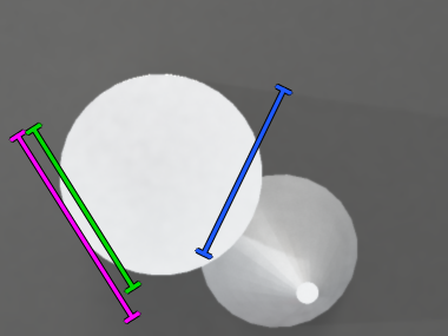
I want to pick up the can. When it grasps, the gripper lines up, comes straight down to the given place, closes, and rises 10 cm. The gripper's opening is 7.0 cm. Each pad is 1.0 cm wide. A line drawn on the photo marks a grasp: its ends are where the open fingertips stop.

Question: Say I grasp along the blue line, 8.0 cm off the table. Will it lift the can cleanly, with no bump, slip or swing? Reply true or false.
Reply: false
